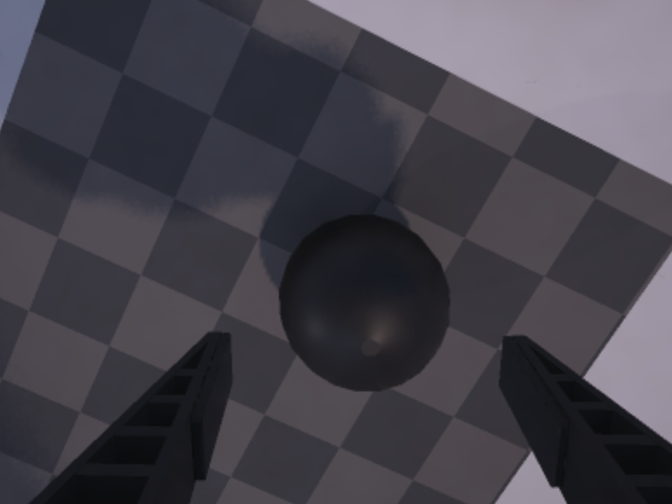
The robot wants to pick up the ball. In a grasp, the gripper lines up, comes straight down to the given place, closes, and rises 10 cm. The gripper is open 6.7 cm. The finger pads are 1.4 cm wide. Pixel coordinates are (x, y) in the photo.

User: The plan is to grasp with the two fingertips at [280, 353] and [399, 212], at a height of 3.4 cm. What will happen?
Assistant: It's held firmly, and lifts cleanly.
